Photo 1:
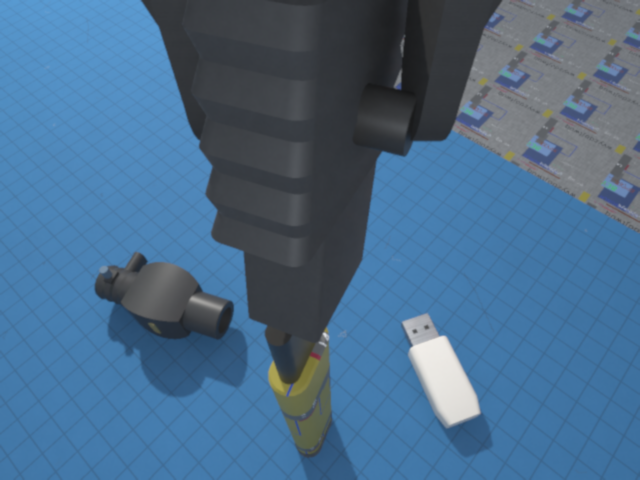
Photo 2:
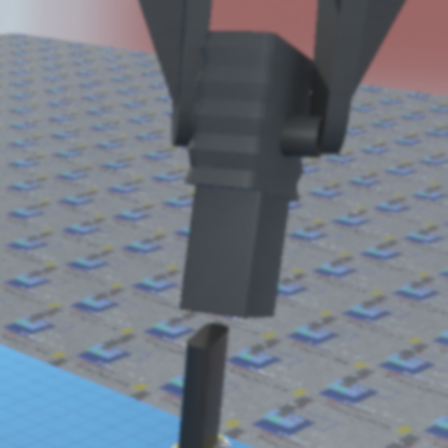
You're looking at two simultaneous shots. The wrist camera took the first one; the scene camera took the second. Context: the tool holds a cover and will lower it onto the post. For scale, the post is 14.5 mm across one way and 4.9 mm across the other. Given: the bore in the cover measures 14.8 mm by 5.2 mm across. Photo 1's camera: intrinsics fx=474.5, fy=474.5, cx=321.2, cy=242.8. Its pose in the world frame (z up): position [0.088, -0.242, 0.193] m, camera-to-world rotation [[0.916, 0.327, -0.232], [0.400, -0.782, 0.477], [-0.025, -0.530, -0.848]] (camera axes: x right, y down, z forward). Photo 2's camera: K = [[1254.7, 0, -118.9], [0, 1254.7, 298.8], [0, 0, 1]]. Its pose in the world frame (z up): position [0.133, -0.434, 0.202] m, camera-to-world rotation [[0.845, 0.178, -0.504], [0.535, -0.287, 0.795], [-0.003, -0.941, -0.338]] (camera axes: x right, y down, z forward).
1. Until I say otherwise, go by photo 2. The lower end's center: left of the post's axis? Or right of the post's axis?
right
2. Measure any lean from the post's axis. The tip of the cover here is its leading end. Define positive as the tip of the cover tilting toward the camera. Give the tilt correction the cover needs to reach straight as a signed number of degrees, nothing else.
-17
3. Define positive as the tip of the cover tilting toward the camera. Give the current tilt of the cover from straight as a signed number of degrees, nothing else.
17
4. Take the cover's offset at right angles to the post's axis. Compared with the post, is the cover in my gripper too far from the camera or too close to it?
It's too far from the camera.
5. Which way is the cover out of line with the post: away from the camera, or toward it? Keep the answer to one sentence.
It is out of line away from the camera.
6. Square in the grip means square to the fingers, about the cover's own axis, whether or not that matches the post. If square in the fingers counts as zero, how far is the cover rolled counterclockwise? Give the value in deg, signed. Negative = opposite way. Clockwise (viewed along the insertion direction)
-23
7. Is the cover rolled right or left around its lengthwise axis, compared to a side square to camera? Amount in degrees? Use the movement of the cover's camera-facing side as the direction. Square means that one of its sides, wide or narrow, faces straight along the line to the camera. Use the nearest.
left, 15°
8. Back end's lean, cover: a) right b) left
a
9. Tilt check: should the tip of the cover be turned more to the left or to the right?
right
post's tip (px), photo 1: (290, 309)
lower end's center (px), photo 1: (309, 286)
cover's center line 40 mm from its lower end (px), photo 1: (319, 61)
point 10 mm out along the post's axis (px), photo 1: (285, 284)
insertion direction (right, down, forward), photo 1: [0.03, 0.53, 0.85]
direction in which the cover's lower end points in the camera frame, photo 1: [-0.05, 0.75, 0.66]
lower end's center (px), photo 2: (227, 313)
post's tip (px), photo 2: (208, 334)
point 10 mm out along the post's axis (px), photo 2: (212, 285)
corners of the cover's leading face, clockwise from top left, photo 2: (177, 309), (211, 308), (275, 317), (245, 318)
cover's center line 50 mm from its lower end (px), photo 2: (262, 51)
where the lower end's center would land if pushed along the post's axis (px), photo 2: (225, 330)
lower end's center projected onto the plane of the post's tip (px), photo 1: (310, 295)
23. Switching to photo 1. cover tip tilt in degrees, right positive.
-7
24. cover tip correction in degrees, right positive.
7
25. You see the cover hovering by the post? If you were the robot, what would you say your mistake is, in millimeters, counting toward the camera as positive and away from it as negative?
-2 mm
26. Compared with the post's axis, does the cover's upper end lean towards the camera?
no
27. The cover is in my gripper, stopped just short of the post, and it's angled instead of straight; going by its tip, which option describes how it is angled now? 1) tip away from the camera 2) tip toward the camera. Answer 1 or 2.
2
